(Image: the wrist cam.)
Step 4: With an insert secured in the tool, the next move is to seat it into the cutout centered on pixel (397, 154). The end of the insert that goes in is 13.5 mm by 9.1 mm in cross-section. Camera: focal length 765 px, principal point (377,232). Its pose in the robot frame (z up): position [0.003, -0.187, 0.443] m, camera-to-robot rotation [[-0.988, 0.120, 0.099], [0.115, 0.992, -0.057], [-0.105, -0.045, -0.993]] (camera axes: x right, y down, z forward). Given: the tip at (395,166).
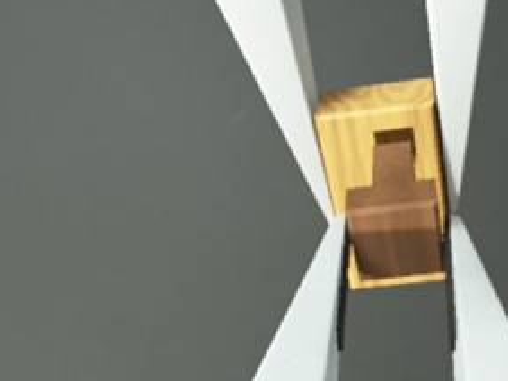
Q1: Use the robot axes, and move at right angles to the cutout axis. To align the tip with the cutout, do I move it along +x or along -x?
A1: +x

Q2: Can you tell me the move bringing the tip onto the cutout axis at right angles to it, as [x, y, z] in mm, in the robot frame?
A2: [0.9, 9.4, -7.5]

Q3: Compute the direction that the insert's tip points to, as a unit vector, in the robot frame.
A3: [0.01, -0.62, -0.78]

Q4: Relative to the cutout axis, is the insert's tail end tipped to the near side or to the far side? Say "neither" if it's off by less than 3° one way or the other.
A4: neither

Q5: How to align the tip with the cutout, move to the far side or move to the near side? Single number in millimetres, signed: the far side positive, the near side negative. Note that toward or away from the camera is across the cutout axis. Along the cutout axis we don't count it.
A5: +12

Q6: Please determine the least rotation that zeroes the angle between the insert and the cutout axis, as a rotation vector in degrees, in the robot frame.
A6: [0, 0, 0]

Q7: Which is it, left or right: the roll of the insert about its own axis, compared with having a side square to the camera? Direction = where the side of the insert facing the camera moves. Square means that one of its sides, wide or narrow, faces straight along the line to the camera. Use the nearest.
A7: Left

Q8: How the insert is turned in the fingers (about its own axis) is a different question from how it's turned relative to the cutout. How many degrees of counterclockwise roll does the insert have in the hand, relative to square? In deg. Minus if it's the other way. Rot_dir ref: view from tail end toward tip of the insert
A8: +8

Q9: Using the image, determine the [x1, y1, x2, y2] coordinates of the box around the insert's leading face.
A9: [375, 142, 413, 189]

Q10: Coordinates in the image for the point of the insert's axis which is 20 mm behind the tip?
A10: (396,212)

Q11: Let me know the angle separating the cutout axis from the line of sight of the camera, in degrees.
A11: 30°

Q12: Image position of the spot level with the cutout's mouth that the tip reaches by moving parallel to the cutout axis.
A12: (394,115)
